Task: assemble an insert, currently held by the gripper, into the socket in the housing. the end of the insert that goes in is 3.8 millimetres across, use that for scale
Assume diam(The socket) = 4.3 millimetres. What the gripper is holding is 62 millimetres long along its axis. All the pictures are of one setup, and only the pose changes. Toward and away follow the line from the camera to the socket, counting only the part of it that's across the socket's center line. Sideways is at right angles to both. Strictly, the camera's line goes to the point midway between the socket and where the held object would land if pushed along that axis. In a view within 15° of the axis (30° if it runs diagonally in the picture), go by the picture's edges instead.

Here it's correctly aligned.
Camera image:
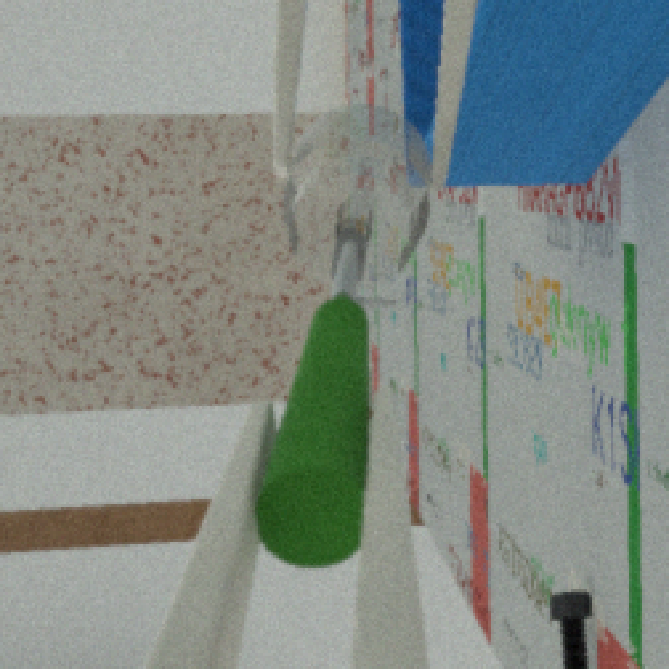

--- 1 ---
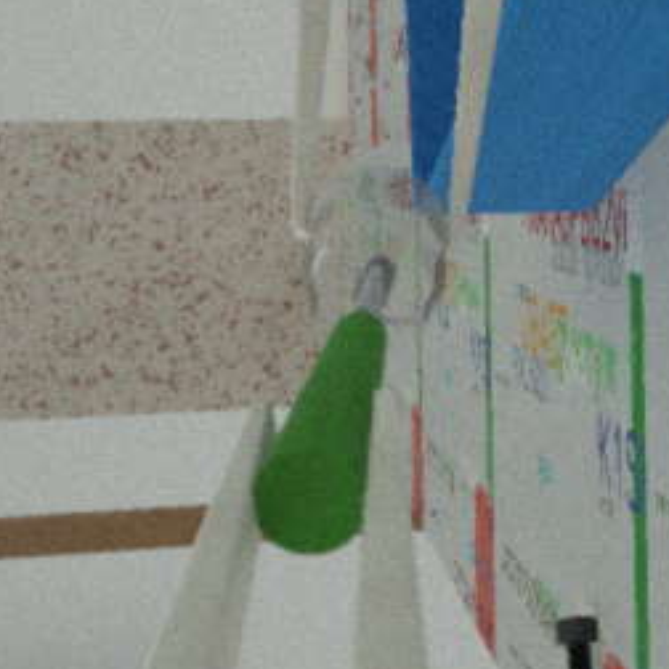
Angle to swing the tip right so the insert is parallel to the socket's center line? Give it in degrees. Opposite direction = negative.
-4
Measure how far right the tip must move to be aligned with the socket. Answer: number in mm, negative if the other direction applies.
-1
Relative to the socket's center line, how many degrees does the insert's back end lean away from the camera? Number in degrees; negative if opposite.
-4
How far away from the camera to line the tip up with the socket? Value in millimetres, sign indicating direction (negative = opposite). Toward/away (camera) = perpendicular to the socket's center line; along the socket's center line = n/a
+5

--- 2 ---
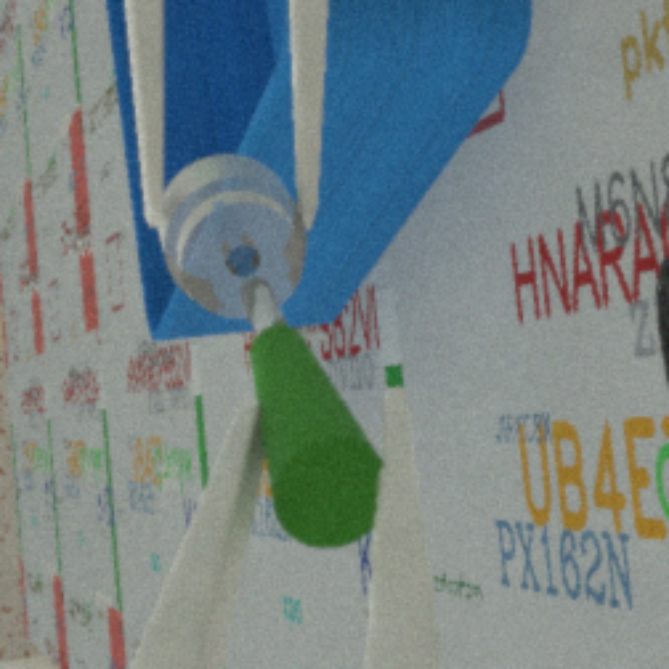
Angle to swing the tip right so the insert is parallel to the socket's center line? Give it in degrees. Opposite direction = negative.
0
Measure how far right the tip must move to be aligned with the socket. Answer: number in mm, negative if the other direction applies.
0
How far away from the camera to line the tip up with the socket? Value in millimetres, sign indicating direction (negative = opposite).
0

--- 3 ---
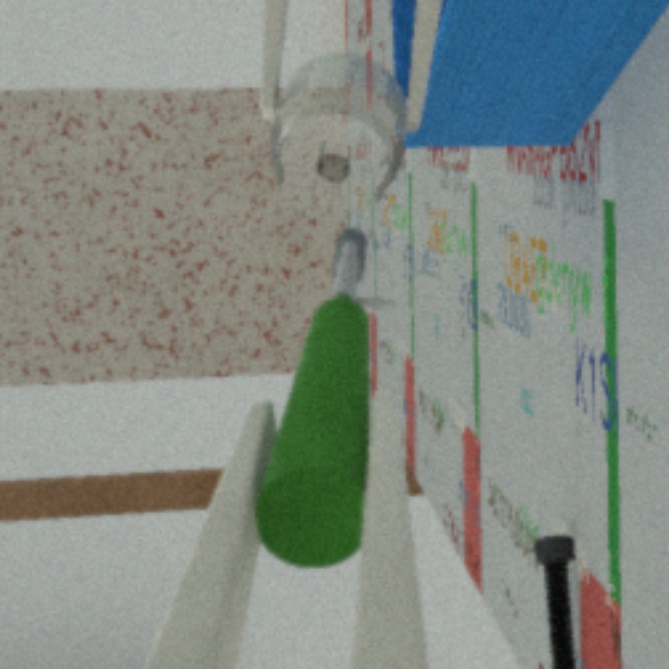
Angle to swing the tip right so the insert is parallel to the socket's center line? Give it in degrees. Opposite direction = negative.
0
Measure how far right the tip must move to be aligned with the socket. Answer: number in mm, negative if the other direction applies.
-4
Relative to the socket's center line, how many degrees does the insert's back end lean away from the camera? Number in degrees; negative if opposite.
-1
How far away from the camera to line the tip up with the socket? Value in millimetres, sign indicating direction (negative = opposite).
+1

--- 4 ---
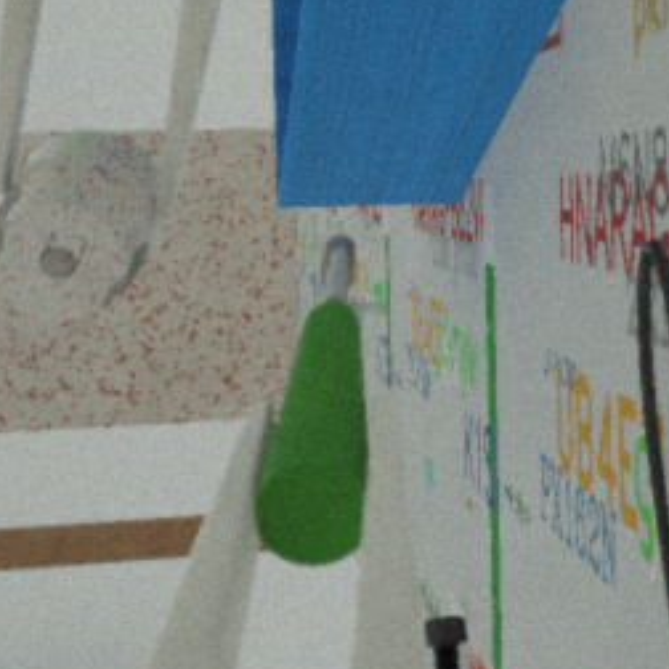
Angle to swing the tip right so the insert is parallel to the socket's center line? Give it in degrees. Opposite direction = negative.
0
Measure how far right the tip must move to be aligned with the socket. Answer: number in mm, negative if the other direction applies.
-31
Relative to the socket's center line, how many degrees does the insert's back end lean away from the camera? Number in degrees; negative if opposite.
-1
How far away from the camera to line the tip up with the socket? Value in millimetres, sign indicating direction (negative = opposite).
+12

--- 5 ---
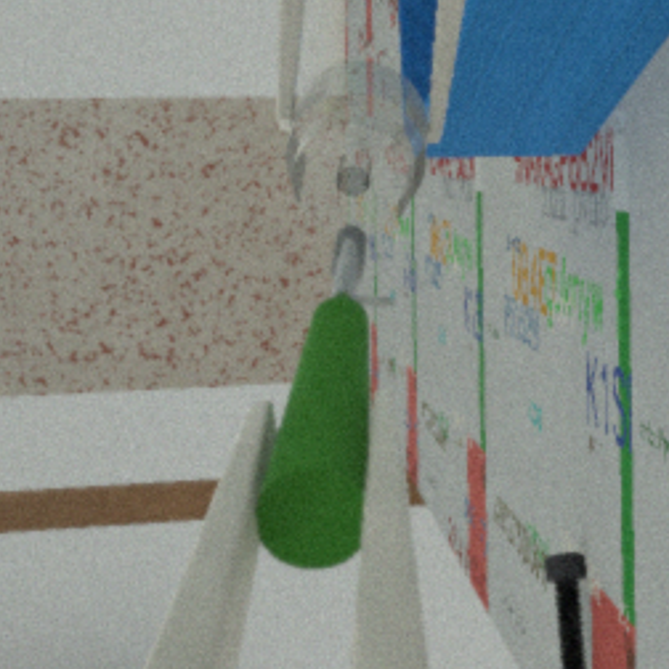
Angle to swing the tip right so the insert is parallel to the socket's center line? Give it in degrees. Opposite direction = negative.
0
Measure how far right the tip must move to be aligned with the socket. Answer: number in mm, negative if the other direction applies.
-1
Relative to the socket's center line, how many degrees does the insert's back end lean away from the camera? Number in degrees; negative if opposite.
0
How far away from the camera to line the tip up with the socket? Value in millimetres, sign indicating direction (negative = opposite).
-1

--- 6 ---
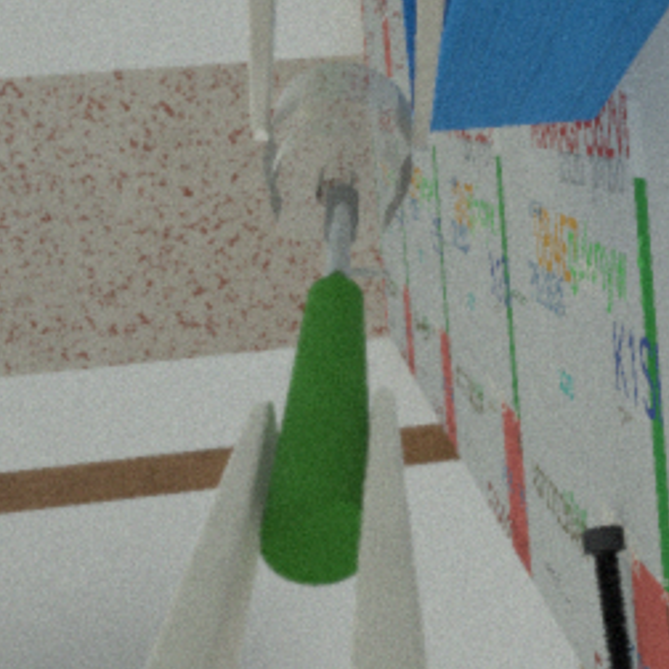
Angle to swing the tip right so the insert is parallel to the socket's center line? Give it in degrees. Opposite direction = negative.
+1
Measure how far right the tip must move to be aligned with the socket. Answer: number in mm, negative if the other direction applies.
-1
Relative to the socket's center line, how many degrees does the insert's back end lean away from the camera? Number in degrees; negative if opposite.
+6
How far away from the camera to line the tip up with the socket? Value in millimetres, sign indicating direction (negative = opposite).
+1
